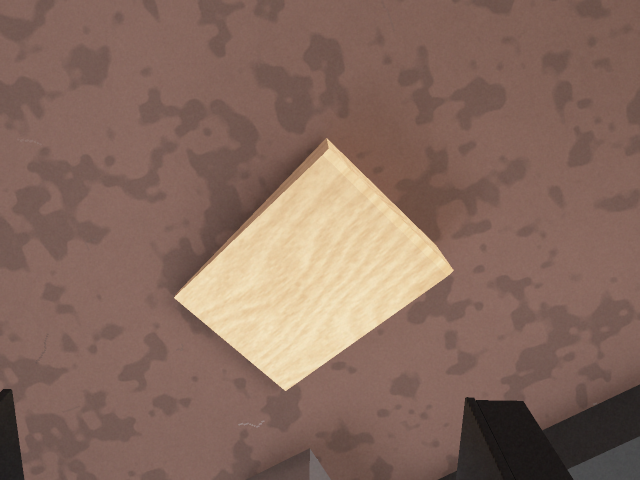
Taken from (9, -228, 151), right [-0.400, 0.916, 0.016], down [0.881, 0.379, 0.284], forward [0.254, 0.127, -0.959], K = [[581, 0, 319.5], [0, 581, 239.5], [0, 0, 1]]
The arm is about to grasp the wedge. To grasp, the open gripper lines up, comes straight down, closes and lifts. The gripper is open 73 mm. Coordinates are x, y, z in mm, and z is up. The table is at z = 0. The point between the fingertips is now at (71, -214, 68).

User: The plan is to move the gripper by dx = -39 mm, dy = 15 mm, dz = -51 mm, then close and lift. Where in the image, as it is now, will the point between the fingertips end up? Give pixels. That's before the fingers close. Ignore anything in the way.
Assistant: (385, 211)

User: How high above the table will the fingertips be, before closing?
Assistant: 17 mm

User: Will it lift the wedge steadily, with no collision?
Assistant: No

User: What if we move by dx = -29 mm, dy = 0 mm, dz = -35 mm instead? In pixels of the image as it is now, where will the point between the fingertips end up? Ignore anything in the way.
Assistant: (309, 242)
